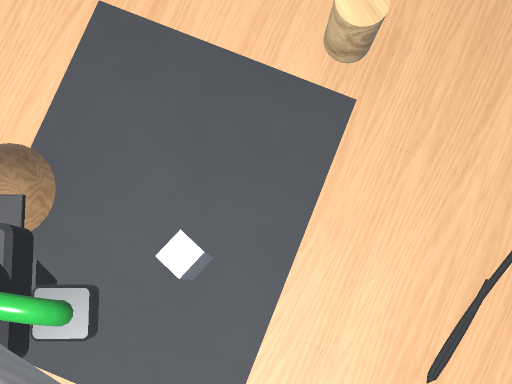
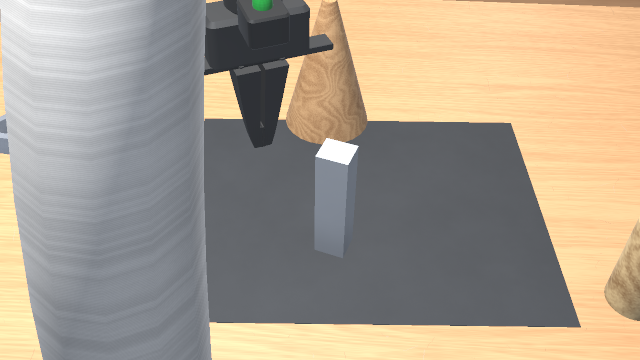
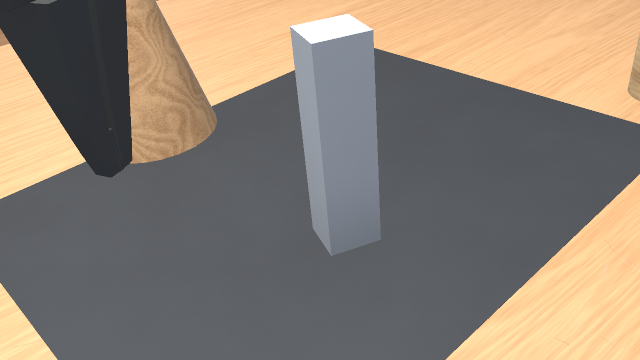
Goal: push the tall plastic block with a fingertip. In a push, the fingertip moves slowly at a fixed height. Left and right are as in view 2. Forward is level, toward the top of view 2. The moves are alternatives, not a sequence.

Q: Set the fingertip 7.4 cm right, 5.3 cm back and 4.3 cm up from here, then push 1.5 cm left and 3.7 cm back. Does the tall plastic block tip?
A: Yes

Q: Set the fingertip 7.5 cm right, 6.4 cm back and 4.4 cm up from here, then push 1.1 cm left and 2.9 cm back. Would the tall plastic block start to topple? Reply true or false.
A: true

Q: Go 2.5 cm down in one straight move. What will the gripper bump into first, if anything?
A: Nothing

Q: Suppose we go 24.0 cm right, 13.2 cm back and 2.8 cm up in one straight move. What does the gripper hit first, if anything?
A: Nothing
